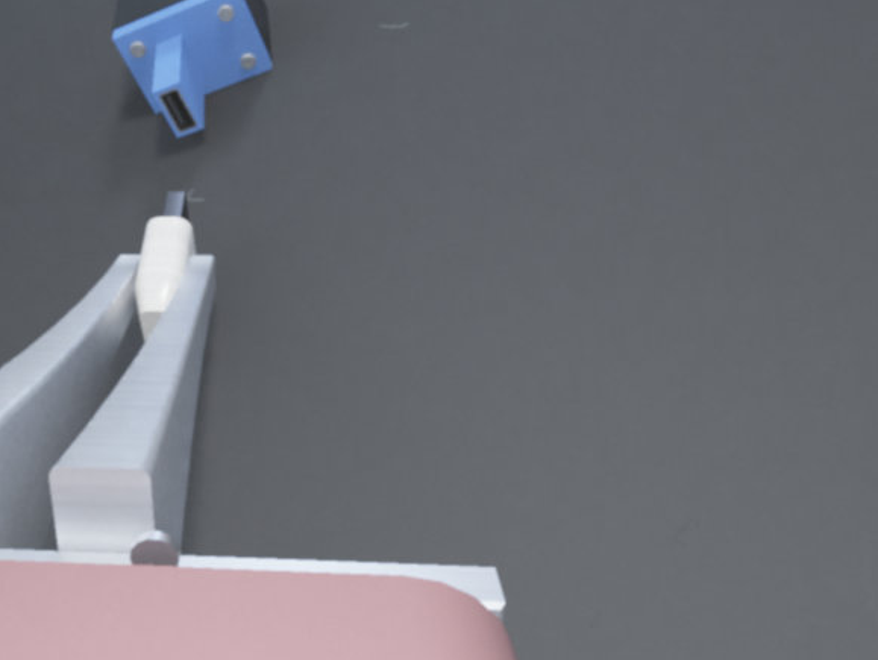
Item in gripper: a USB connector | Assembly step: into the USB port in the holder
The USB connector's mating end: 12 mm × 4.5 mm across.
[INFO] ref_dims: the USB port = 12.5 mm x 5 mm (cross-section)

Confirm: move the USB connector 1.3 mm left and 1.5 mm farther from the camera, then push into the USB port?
No. Tilt the USB connector's back end 5° right and 3° closer to the camera, pivoting on its tip. Roll it 20° counterclockwise, as seen from its back end. Then make that move, and push it straight in.

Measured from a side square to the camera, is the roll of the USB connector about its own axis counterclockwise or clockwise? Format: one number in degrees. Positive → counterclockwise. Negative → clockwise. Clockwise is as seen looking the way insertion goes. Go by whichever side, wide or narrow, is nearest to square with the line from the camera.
+14

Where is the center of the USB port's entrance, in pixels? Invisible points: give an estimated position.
(178, 110)

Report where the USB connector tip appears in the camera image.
(178, 210)

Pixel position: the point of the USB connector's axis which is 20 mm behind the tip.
(168, 269)

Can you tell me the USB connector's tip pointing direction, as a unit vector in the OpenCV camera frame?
[0.06, -0.76, 0.65]

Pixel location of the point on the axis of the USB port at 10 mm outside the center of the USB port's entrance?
(177, 131)

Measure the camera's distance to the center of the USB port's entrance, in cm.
23.8 cm

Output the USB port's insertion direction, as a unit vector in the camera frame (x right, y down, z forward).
[-0.03, -0.74, 0.68]

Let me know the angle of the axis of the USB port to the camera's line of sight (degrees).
33

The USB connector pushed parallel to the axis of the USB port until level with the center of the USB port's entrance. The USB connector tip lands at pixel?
(183, 106)

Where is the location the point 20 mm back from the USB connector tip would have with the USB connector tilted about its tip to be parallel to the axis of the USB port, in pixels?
(176, 267)
